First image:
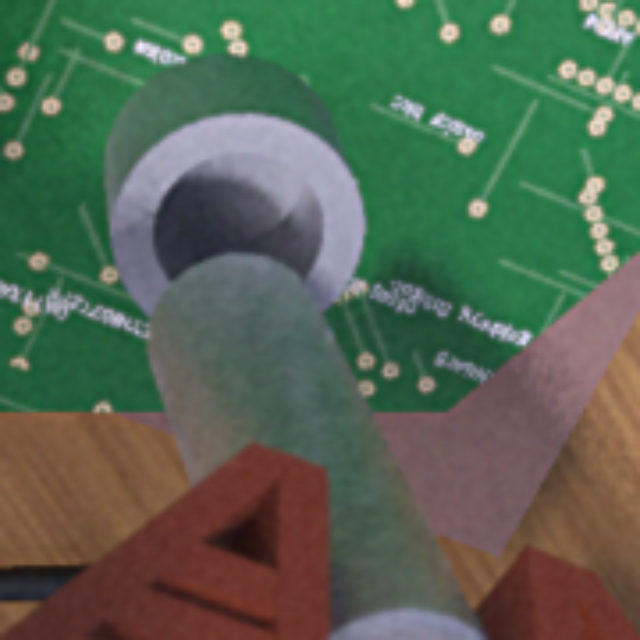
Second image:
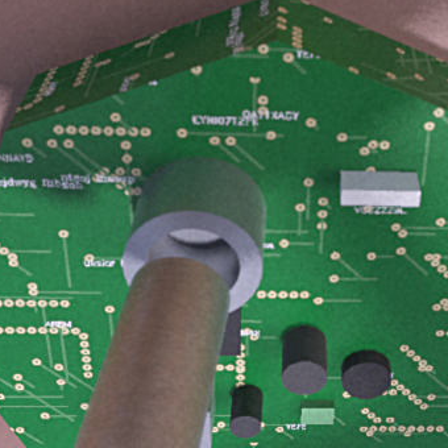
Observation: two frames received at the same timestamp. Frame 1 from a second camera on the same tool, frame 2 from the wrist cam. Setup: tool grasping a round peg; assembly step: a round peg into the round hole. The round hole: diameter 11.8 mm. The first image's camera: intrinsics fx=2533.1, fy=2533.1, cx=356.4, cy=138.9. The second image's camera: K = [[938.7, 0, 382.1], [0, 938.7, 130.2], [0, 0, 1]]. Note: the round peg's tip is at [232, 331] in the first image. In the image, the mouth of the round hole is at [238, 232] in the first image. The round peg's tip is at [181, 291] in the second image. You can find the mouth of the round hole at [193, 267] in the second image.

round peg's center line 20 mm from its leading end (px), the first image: [293, 476]
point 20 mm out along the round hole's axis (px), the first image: [269, 364]
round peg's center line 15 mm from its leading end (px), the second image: [153, 392]
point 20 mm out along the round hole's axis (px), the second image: [173, 385]
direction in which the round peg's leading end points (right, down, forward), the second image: [0.01, -0.55, 0.84]
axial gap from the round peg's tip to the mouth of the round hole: 8.6 mm
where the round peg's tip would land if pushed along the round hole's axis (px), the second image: [189, 245]
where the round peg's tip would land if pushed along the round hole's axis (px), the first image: [221, 276]
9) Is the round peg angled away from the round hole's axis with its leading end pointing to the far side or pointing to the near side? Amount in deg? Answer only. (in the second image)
3 degrees to the near side
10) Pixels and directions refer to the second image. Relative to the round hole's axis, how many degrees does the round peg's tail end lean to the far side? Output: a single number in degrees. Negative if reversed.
3
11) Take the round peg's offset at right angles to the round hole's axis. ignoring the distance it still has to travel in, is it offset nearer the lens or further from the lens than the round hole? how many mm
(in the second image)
nearer the lens, 3.3 mm
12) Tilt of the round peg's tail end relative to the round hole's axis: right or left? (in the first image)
right
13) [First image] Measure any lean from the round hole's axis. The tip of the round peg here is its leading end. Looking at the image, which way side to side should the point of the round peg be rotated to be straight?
Right
